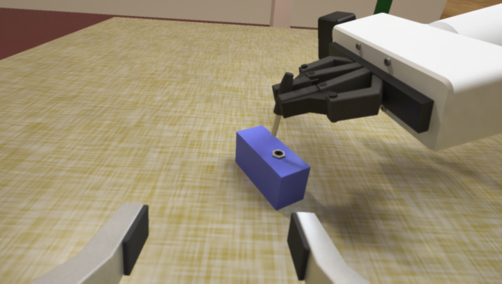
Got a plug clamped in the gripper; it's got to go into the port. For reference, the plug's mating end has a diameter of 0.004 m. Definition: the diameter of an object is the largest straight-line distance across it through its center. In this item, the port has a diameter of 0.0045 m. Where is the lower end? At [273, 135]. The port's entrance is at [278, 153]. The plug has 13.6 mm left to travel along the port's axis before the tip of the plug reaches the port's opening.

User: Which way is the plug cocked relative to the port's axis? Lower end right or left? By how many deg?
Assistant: left, 7°

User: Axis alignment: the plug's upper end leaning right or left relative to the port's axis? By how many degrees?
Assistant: right, 7°

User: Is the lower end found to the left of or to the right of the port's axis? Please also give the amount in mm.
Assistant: left, 6 mm

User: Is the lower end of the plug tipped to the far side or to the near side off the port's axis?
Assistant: near side

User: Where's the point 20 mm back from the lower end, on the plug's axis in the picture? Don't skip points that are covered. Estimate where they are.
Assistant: [279, 110]

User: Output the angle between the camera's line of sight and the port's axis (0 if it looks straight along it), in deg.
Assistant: 55°

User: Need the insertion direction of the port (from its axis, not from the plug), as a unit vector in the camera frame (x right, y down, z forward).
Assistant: [-0.06, 0.83, 0.55]

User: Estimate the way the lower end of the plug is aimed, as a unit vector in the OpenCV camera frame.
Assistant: [-0.18, 0.84, 0.52]

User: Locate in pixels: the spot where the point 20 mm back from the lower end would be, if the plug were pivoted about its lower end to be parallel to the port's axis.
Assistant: [276, 110]

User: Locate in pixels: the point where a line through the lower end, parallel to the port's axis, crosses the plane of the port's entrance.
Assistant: [271, 151]
